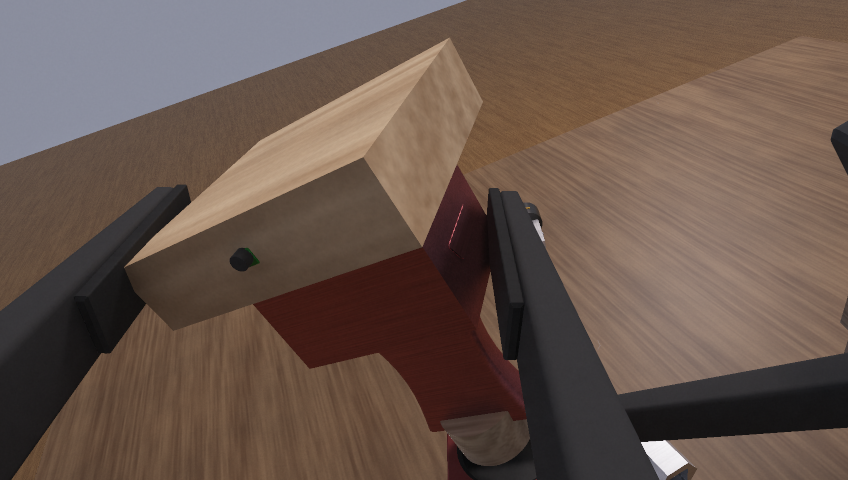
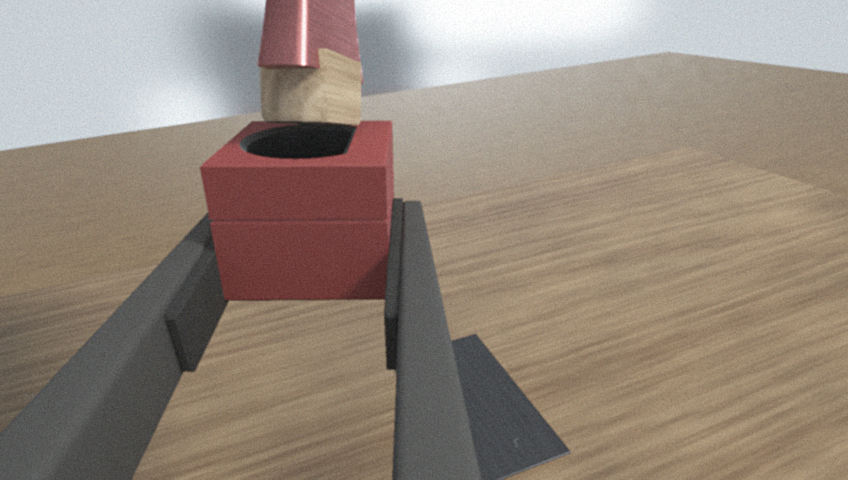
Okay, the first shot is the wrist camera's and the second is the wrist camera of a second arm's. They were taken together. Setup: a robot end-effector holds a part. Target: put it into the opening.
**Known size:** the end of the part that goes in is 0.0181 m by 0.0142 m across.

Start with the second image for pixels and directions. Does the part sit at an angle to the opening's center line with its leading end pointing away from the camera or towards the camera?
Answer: towards

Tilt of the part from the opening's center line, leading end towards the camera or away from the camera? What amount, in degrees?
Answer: towards, 14.8°

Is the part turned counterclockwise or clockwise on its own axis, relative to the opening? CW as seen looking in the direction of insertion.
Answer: clockwise

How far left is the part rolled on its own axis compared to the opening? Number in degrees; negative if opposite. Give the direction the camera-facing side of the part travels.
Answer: 14.2

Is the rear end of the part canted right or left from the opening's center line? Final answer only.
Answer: right

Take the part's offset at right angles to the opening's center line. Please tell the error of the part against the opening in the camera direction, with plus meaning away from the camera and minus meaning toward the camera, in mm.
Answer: +1.0 mm

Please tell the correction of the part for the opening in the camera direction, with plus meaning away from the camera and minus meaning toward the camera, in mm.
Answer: -1.0 mm
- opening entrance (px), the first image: (505, 442)
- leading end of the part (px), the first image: (497, 431)
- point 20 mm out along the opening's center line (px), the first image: (488, 379)
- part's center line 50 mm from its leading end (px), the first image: (379, 265)
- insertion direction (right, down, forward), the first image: [0.25, 0.84, 0.49]
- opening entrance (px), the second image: (308, 139)
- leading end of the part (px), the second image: (317, 123)
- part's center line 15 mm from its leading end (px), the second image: (315, 29)
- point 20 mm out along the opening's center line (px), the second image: (296, 11)
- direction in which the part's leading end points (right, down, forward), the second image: [-0.02, 0.98, 0.18]
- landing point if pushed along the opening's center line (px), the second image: (318, 137)
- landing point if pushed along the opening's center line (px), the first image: (499, 438)

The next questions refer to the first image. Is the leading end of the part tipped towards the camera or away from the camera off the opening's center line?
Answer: towards

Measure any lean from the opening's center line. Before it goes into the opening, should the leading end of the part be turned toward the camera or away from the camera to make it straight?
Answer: away

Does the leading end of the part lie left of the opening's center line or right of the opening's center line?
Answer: left
